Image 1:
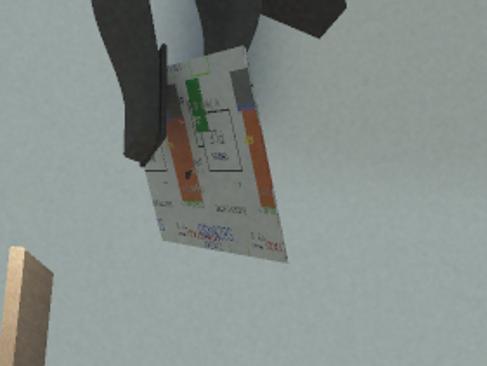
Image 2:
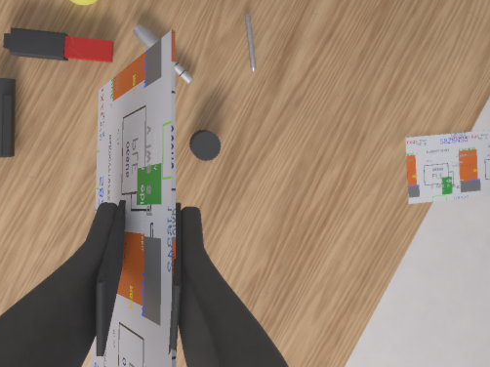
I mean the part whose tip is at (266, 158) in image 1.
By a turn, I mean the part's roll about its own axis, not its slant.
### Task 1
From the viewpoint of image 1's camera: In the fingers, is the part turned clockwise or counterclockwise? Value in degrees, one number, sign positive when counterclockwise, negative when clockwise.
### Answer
+25
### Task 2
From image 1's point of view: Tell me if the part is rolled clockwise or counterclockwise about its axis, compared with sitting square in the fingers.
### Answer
counterclockwise
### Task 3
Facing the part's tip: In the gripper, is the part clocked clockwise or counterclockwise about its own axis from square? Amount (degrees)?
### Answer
25° counterclockwise
